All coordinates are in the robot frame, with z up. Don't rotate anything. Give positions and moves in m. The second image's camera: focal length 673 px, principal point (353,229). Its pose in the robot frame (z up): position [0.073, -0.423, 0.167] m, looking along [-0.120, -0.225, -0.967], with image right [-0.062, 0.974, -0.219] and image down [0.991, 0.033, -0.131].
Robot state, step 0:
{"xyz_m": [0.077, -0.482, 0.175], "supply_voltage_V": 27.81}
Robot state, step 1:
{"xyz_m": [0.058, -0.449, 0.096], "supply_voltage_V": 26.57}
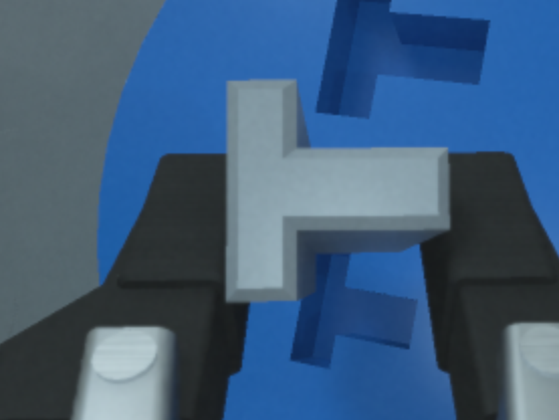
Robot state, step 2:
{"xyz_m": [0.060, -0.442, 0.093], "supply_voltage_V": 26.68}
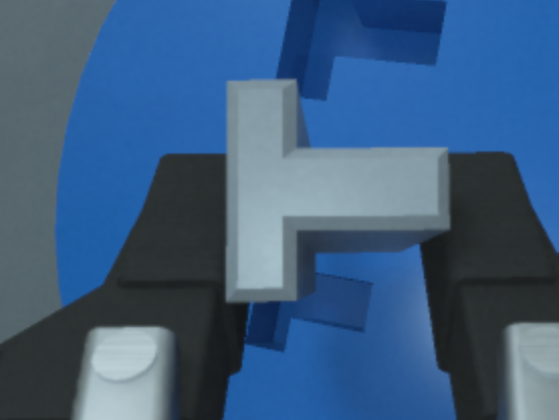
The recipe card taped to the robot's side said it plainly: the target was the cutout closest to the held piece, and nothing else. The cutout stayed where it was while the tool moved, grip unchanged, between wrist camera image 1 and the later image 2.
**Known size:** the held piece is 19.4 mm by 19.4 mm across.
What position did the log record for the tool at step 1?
[0.058, -0.449, 0.096]
